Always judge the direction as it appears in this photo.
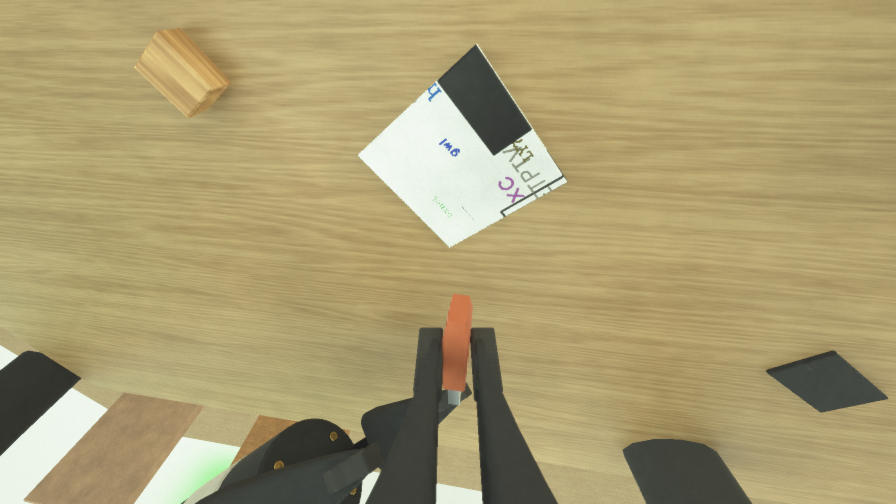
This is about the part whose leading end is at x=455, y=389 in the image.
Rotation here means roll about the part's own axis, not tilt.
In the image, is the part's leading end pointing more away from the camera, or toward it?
Away
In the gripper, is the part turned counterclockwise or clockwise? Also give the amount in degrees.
9° clockwise
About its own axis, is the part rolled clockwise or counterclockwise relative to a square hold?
Clockwise
